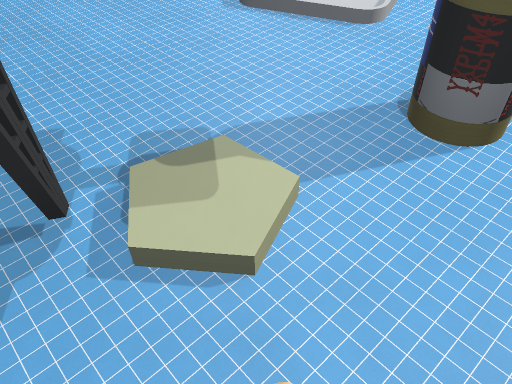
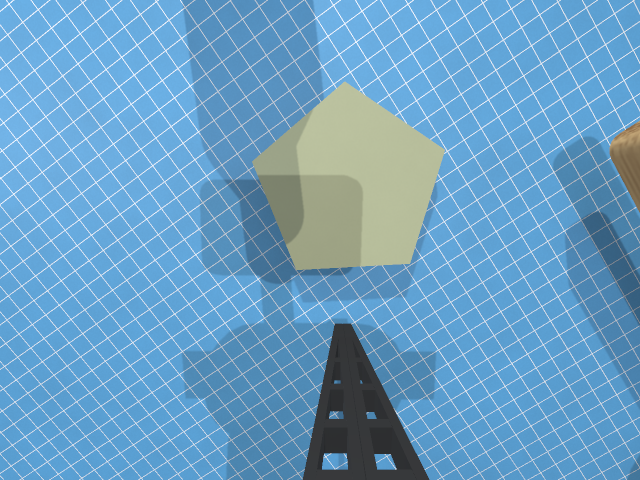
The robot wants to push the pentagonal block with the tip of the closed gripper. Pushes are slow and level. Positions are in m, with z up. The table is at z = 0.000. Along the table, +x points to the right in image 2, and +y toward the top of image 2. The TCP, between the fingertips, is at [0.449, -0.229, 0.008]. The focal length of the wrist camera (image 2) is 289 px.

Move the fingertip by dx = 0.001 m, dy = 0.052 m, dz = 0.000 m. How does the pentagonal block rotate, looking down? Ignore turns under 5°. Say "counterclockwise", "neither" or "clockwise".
neither
